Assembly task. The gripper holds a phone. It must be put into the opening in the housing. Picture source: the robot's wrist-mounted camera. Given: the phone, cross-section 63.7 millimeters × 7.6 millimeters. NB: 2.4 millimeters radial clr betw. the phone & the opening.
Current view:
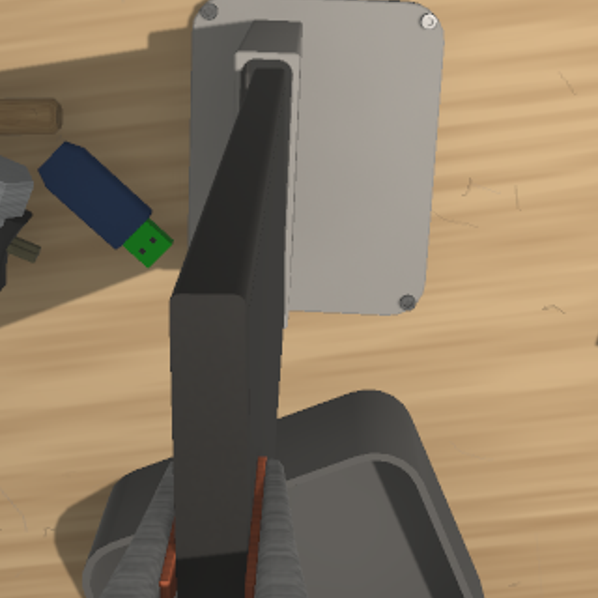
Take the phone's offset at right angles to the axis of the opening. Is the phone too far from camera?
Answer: No
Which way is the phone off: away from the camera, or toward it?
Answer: toward
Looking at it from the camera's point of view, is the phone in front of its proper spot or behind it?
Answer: front
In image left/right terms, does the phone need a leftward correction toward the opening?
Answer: Yes
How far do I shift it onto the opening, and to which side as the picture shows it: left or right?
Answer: 1.8 mm to the left
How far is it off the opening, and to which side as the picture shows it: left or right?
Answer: 1.8 mm to the right
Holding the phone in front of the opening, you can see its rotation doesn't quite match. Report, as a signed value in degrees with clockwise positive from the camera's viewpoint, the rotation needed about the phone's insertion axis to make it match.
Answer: +2 degrees
